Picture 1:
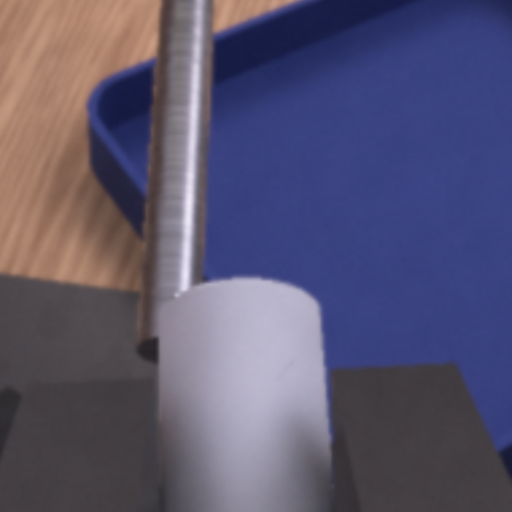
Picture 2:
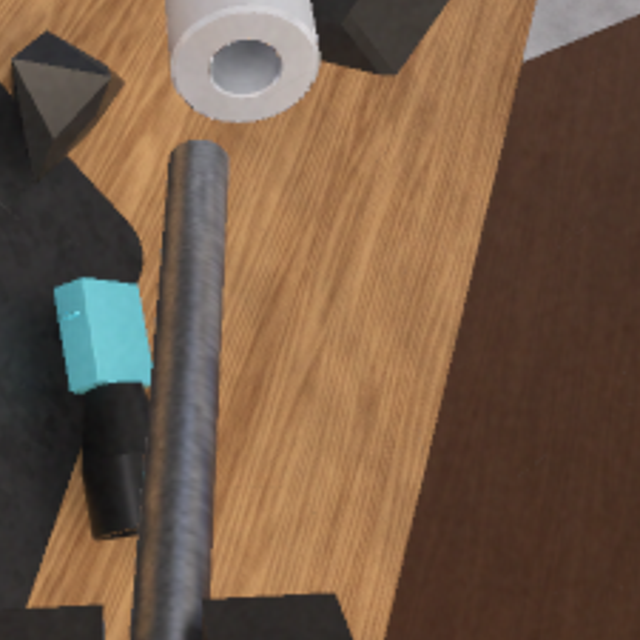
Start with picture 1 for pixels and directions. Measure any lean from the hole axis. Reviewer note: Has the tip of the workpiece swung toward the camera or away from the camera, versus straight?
The tip has swung 5° toward the camera.

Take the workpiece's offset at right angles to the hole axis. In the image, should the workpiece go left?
No

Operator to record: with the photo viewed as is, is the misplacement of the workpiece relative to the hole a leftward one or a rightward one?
Leftward

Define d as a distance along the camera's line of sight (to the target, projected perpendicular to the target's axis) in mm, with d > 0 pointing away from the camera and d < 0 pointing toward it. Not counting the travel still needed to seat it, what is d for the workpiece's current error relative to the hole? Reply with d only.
8.7

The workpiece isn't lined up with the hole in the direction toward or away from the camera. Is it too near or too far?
Too far

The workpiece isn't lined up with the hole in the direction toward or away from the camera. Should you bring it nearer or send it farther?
Nearer

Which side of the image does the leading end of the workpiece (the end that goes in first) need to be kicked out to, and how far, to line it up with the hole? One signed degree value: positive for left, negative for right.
-4°
